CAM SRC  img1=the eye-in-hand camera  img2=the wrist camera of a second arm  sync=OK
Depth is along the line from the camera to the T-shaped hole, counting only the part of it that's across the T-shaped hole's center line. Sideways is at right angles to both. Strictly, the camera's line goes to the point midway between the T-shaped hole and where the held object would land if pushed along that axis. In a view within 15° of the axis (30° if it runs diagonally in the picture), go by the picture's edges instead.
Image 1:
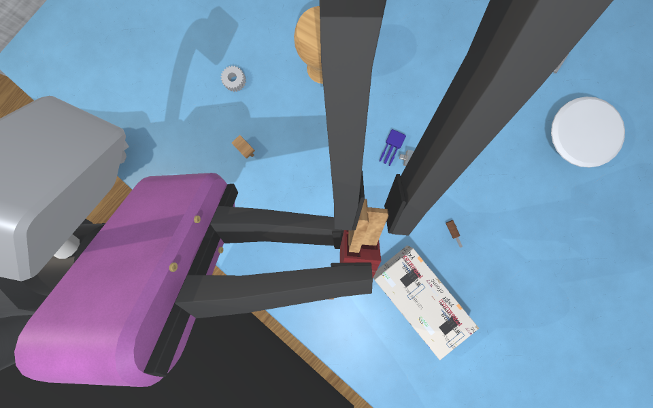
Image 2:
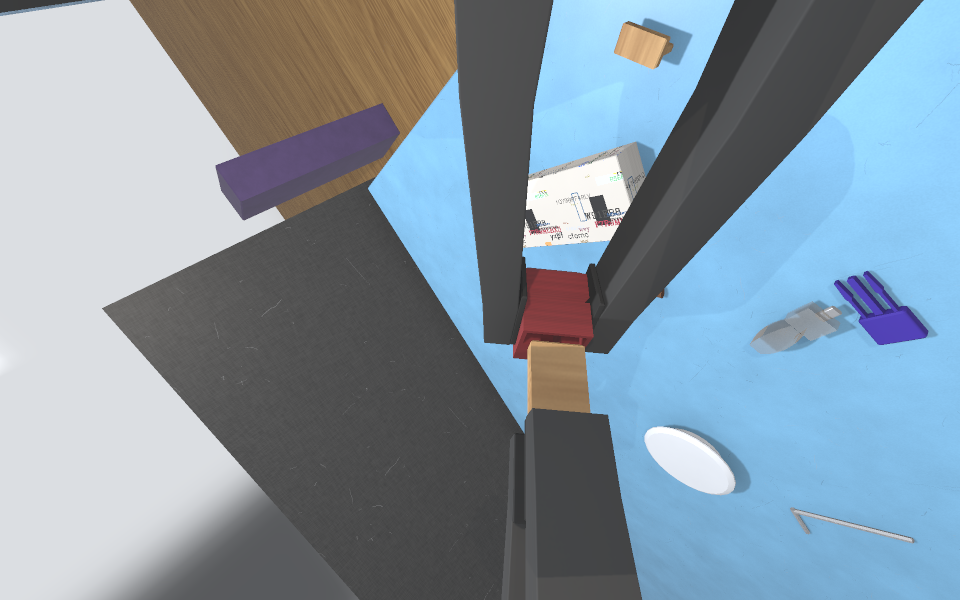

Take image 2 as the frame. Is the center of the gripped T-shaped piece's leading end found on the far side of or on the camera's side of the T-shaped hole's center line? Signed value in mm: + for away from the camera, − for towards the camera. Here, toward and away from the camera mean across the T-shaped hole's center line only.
-0.2

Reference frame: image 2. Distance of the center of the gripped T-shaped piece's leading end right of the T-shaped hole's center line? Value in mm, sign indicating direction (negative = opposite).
0.3

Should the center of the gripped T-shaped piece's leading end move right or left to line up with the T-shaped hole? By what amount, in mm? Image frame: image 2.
0.3 mm left
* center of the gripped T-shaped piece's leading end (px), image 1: [362, 241]
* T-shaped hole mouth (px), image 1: [362, 243]
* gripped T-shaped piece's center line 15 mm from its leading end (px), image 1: [367, 226]
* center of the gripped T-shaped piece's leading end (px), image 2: [551, 352]
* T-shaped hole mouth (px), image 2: [550, 348]
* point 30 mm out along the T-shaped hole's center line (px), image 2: [554, 451]
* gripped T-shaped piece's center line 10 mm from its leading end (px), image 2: [552, 383]
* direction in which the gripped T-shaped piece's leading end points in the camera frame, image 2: [0.07, -0.84, 0.53]
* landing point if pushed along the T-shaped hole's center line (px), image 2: [551, 347]
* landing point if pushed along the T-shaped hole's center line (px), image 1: [361, 243]

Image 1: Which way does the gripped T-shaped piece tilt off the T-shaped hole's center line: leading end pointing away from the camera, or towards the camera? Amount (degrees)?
0°

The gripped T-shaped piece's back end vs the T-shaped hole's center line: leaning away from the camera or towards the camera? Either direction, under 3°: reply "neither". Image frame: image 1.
neither
